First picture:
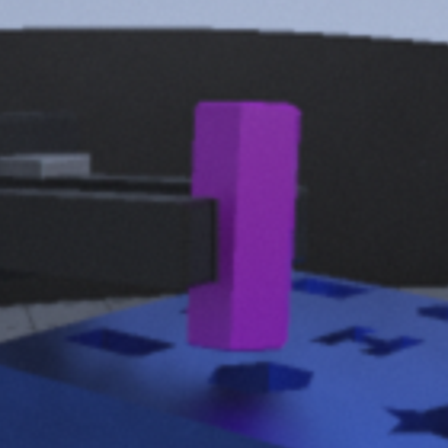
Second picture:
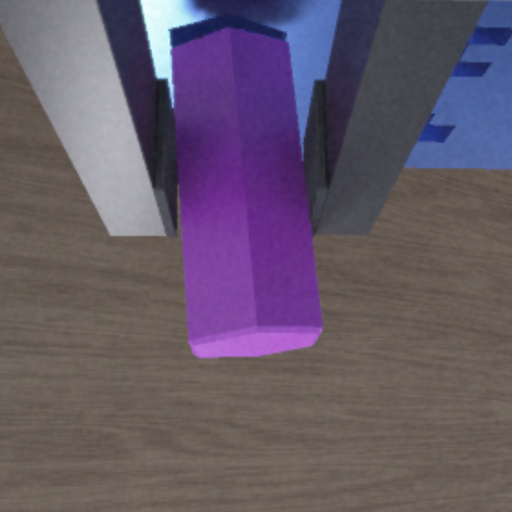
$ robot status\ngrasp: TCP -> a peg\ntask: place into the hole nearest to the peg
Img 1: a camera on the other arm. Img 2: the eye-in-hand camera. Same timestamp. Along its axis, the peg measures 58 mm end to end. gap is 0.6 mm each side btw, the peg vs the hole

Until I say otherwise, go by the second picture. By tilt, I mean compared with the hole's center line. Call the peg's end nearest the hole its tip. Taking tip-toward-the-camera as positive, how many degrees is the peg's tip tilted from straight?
-3.2 degrees
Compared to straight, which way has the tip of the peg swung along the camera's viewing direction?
Away from the camera
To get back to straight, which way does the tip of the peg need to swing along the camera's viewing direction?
Toward the camera
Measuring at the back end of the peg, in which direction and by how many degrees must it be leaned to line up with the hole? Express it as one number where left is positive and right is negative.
+4.9°
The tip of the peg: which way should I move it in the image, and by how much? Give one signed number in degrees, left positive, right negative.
-4.9°
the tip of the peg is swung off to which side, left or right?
left
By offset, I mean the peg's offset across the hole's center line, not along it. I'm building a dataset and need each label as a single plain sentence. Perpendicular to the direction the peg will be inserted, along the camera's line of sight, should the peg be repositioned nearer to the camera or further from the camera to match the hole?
It should be repositioned further from the camera.
